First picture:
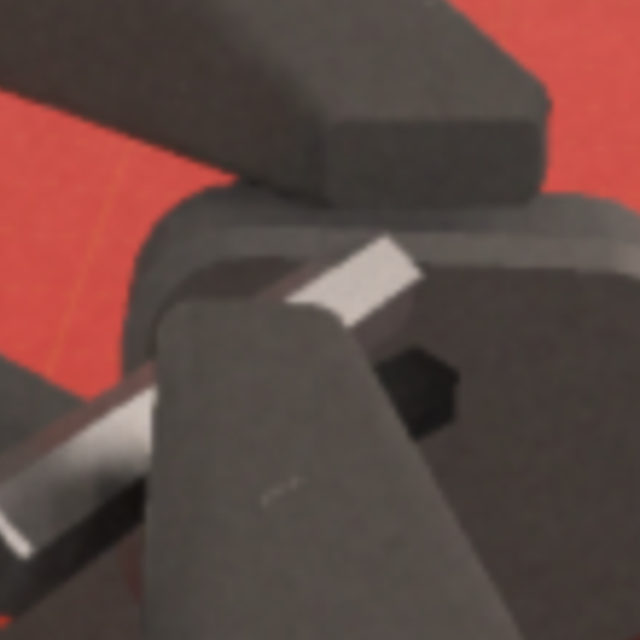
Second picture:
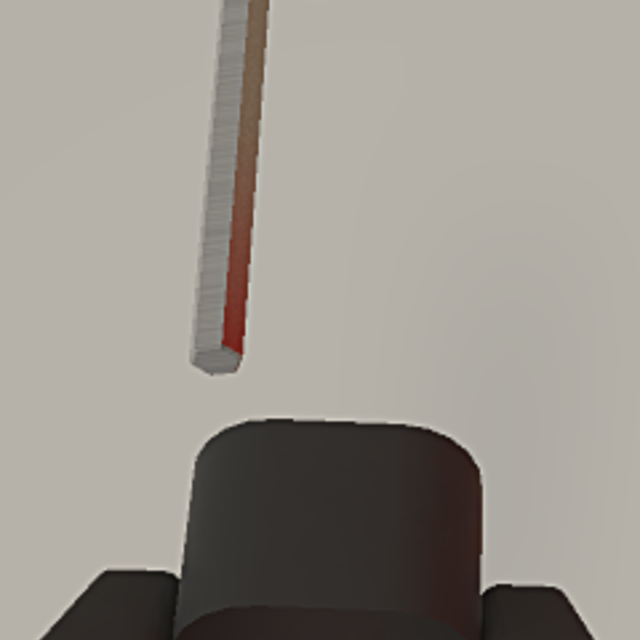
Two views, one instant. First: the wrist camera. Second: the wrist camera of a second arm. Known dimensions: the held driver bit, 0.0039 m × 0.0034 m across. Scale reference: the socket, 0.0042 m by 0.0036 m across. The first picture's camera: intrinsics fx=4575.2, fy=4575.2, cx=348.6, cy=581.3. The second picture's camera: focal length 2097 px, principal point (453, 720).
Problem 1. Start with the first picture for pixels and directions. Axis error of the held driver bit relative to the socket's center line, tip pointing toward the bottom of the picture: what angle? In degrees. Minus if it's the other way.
0.8
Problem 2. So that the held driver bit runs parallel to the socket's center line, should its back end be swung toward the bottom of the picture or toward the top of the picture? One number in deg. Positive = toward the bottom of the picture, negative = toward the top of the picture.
0.8
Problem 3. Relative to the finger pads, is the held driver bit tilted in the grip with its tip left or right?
Right
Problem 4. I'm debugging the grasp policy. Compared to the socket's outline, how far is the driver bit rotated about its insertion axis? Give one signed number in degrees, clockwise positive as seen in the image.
15.1°
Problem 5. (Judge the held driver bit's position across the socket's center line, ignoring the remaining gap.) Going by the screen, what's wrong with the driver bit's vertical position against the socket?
It's high
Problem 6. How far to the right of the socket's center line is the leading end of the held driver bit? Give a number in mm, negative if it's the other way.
-2
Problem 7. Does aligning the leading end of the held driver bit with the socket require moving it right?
Yes
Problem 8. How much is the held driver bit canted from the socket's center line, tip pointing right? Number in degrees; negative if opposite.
12.6
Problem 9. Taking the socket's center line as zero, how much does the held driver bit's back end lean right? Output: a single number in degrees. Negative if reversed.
-12.6
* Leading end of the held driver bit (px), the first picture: (372, 283)
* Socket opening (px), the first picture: (413, 394)
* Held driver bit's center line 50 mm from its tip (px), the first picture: (23, 524)
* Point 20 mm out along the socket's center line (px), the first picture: (434, 488)
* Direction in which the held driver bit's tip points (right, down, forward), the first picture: [0.19, -0.19, 0.96]
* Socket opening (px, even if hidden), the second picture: (300, 542)
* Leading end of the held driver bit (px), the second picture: (215, 362)
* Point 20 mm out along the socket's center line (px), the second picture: (317, 334)
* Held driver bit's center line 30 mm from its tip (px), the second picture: (242, 26)
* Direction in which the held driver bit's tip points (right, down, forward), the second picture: [-0.02, 0.91, -0.42]
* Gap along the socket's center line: 14 mm
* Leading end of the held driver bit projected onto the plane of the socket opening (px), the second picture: (197, 513)
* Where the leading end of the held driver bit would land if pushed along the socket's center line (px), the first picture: (362, 231)
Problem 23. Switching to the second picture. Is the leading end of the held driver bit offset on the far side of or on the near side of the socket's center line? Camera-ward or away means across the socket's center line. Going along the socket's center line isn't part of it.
Near side
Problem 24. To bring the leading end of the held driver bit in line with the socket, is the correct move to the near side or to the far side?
Far side
